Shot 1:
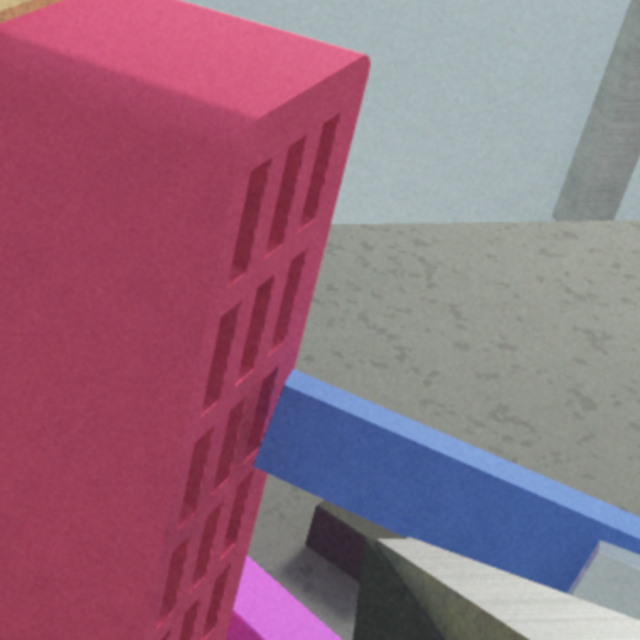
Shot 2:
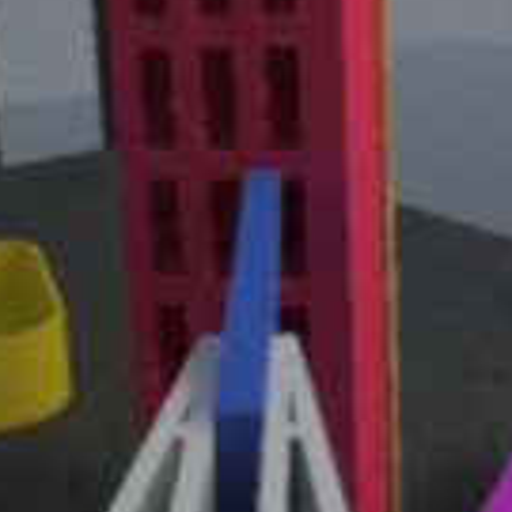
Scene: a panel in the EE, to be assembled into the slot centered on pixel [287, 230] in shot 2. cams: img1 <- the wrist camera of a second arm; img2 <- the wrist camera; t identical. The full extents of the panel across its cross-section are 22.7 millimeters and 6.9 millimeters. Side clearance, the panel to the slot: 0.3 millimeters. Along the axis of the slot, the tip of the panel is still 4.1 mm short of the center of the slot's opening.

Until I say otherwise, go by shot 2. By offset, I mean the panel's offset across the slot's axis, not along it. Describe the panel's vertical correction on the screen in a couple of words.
Move it down
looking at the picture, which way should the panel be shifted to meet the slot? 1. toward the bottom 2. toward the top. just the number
1
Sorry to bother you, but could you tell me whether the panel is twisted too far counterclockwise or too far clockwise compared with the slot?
Clockwise
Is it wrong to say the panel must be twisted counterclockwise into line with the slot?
No
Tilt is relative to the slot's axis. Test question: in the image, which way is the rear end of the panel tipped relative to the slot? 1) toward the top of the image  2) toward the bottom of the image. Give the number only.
2
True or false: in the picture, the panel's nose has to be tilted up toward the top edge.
False
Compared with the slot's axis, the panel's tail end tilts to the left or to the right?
Right
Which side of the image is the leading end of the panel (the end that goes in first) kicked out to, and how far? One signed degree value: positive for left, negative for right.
10.1°
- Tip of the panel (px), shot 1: (272, 418)
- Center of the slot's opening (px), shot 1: (261, 415)
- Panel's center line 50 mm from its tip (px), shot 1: (508, 524)
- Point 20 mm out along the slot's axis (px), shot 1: (345, 456)
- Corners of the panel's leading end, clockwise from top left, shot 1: (292, 368), (261, 450), (252, 466), (283, 384)
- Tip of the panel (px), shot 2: (263, 218)
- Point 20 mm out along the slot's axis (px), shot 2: (269, 261)
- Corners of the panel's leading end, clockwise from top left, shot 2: (247, 169), (279, 170), (279, 265), (247, 265)
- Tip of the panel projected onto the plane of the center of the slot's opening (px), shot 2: (267, 212)
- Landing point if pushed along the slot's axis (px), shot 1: (254, 409)
